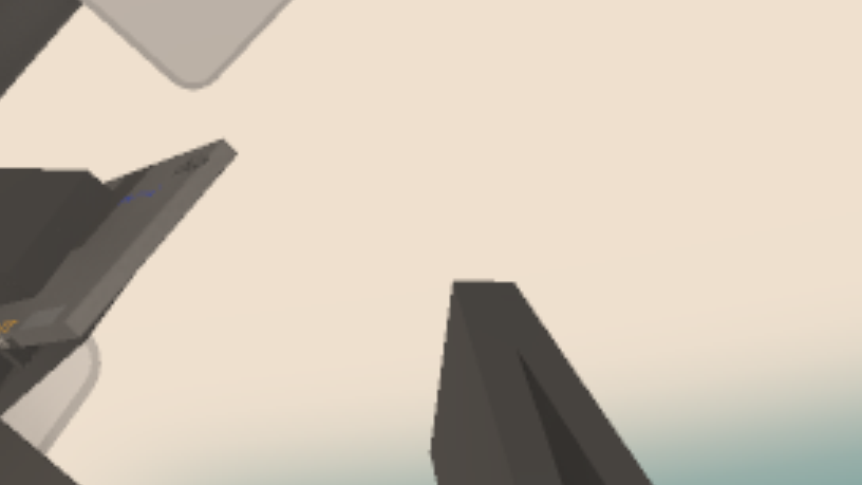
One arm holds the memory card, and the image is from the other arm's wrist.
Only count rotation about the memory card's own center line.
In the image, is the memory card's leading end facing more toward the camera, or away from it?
toward

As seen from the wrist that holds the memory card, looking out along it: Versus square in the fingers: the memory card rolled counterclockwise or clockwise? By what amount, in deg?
counterclockwise, 4°
